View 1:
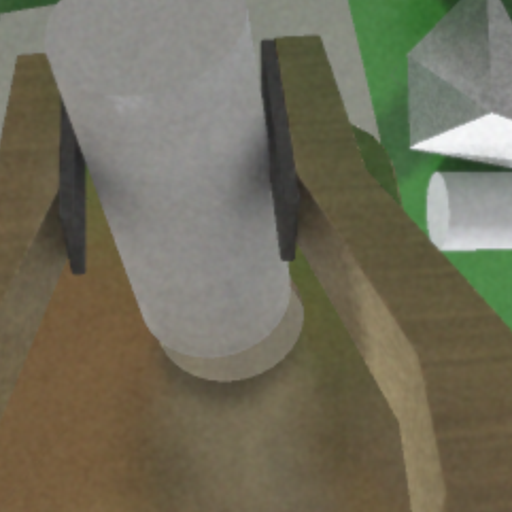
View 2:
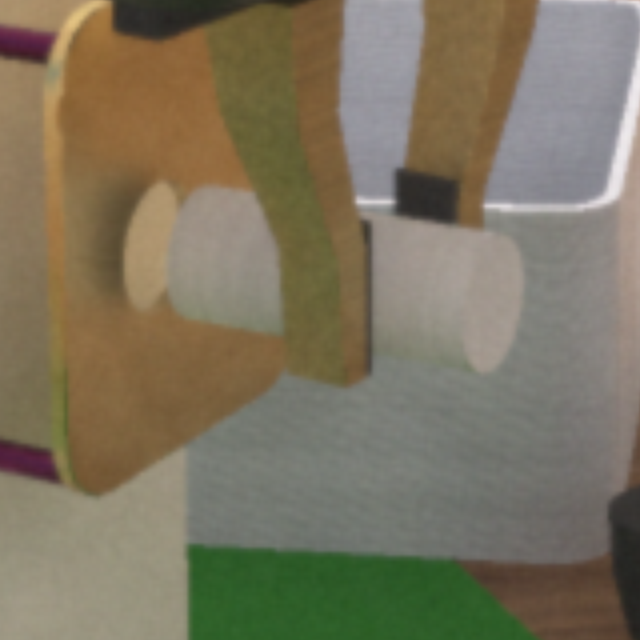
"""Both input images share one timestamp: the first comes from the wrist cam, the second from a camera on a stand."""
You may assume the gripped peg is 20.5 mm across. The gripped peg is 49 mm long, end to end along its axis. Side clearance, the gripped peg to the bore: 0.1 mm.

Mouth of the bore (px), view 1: [229, 315]
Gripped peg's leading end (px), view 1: [214, 291]
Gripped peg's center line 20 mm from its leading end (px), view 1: [191, 200]
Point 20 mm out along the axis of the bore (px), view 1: [211, 230]
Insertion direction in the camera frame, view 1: [0.15, 0.56, 0.82]
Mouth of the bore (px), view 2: [159, 247]
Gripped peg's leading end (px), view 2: [199, 252]
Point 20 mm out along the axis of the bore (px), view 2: [273, 268]
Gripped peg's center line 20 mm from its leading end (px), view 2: [315, 272]
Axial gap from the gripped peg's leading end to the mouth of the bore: 0.64 cm
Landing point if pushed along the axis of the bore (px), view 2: [163, 245]
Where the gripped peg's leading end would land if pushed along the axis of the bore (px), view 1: [220, 316]
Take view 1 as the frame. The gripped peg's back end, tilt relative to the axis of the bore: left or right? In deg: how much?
Left, 1°
